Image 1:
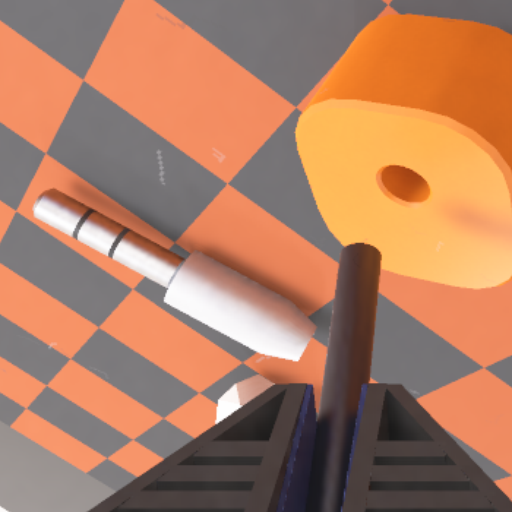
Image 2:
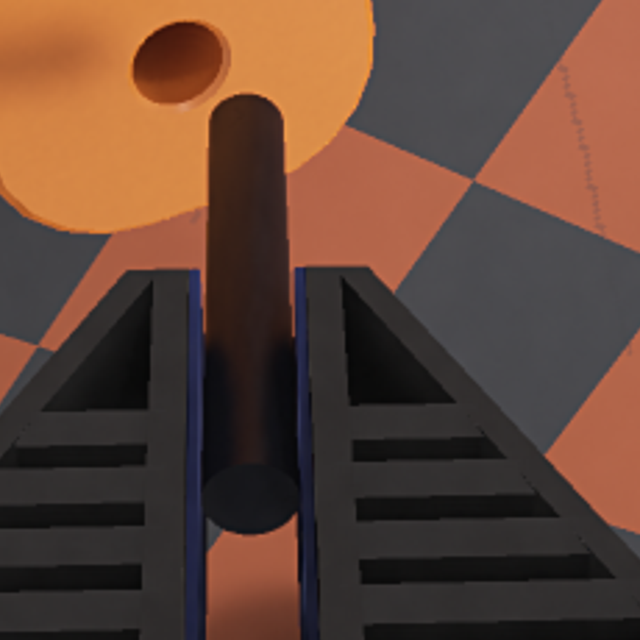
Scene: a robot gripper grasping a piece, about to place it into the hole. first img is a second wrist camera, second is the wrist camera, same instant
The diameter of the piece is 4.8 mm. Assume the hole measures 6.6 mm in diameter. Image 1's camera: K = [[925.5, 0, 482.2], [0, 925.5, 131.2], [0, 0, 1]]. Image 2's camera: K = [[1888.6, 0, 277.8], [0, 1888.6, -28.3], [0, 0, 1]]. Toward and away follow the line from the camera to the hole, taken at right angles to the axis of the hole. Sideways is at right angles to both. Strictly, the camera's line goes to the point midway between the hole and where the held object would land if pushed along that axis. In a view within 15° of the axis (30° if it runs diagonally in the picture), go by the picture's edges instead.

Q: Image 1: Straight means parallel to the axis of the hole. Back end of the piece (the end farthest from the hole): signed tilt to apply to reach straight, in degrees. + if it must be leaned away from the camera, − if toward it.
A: 8°
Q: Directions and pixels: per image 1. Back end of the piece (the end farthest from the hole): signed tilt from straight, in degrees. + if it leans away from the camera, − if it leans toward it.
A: -8°
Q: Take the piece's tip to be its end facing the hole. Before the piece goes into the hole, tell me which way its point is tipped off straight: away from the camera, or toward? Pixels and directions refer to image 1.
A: Away
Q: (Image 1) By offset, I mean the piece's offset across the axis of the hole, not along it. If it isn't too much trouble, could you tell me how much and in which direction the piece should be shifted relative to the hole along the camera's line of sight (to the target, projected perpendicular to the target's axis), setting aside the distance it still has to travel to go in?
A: 1.8 mm toward the camera
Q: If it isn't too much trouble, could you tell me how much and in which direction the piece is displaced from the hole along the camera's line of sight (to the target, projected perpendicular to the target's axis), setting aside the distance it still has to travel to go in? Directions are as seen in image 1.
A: 1.8 mm away from the camera
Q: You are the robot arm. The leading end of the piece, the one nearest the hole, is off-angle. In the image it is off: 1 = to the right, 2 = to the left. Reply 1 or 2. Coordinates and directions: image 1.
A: 2
